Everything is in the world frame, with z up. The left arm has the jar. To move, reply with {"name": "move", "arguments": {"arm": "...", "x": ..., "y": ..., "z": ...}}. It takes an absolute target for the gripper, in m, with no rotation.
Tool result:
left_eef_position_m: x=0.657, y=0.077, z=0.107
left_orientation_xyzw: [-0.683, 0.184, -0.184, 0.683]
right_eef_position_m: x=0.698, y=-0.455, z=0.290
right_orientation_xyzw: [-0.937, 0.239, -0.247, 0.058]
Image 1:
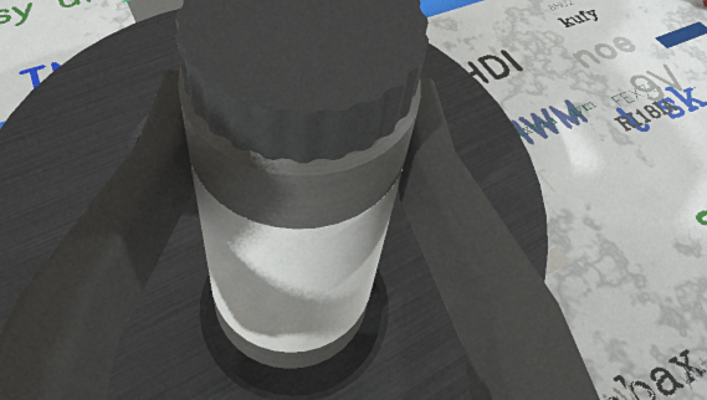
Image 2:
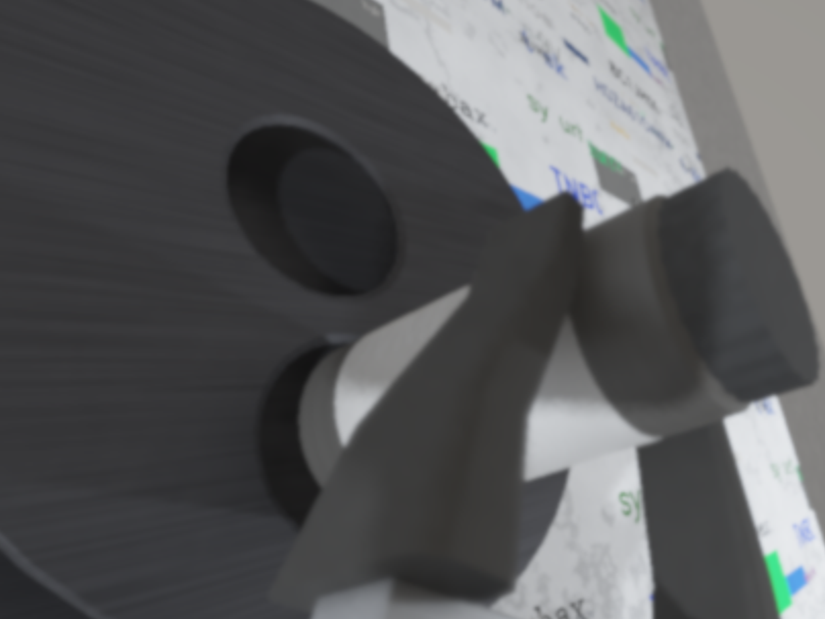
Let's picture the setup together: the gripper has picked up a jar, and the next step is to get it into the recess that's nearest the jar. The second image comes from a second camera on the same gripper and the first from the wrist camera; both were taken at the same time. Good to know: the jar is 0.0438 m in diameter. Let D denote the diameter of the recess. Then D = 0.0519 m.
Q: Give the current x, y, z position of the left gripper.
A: x=0.657, y=0.077, z=0.107
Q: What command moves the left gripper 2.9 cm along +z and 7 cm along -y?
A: {"name": "move", "arguments": {"arm": "left", "x": 0.657, "y": 0.007, "z": 0.136}}
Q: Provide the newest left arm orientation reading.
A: [-0.683, 0.184, -0.184, 0.683]
